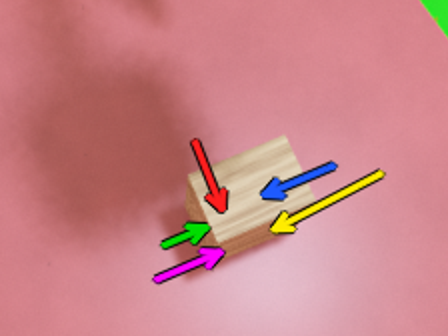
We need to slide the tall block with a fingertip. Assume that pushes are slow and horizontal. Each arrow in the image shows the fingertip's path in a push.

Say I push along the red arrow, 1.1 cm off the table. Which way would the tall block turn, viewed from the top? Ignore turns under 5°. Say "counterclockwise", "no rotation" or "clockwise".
counterclockwise
